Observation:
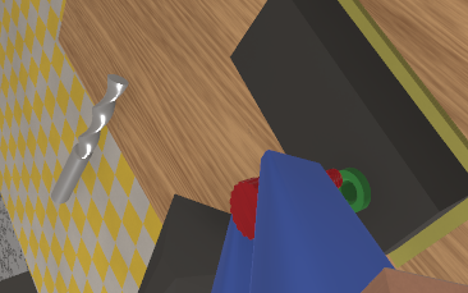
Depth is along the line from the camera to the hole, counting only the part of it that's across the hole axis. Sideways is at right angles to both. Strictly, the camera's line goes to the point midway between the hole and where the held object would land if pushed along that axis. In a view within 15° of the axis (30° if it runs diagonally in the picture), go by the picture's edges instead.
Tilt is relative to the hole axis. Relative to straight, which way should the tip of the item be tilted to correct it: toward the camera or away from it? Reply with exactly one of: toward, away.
toward
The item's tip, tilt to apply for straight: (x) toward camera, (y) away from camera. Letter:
x
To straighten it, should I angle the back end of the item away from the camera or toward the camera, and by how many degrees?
Away from the camera, 3 degrees
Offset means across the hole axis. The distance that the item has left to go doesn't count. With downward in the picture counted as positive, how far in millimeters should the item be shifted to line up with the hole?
+4 mm
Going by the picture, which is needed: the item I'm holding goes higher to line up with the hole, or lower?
lower
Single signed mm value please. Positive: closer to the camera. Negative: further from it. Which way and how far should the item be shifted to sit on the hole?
-6
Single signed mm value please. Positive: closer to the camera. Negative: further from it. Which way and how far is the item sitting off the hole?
6
